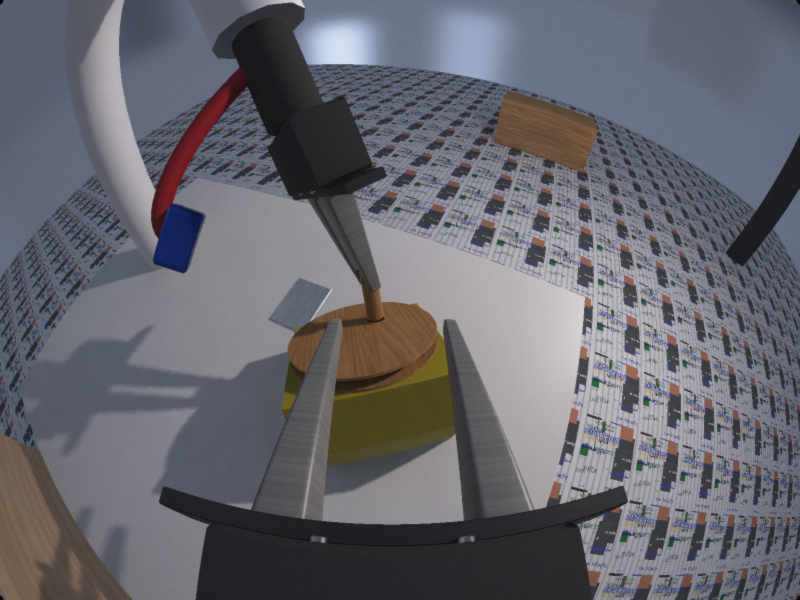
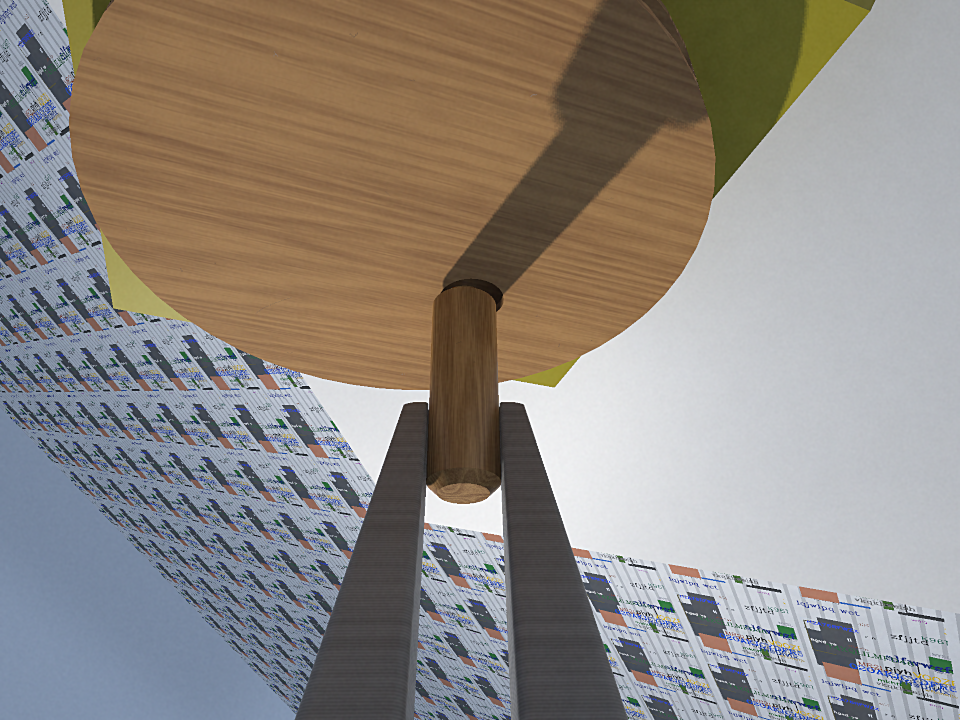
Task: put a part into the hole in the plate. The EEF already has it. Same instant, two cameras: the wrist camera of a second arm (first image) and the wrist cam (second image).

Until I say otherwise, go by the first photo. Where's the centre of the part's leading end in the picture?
(375, 319)
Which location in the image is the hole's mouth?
(375, 318)
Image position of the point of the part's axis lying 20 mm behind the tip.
(371, 295)
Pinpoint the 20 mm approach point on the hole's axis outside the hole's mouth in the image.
(372, 295)
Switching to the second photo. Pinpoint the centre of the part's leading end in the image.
(464, 299)
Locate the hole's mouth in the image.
(471, 300)
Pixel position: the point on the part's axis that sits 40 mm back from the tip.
(463, 475)
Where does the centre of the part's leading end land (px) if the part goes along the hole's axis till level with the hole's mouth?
(464, 297)
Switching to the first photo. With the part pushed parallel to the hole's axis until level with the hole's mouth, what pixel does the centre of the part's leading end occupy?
(375, 319)
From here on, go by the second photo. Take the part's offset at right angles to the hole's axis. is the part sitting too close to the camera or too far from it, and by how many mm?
too close to the camera, 0.8 mm
